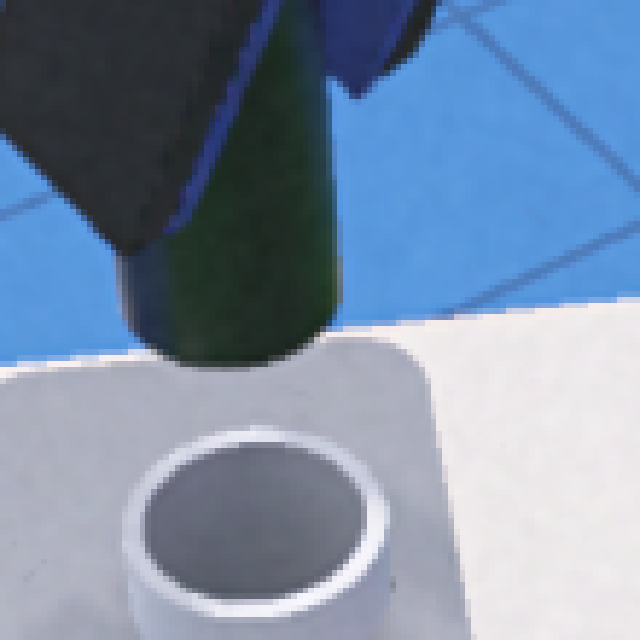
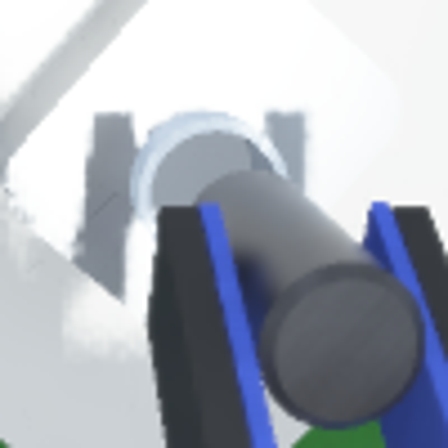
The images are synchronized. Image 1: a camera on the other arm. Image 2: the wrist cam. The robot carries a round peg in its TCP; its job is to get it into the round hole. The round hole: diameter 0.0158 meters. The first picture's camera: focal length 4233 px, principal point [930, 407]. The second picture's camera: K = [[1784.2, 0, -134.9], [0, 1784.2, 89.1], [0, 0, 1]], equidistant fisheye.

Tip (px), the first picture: [233, 306]
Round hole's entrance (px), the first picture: [254, 521]
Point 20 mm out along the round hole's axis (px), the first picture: [234, 316]
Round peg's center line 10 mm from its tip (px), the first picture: [222, 195]
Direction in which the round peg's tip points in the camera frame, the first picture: [-0.04, 0.71, 0.70]
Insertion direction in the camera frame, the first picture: [-0.05, 0.71, 0.70]
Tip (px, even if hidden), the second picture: [247, 234]
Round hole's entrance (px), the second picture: [214, 195]
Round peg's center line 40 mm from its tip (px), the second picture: [334, 336]
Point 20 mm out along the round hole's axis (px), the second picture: [246, 233]
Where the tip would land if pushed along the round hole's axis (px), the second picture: [214, 195]
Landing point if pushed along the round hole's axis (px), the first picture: [254, 521]
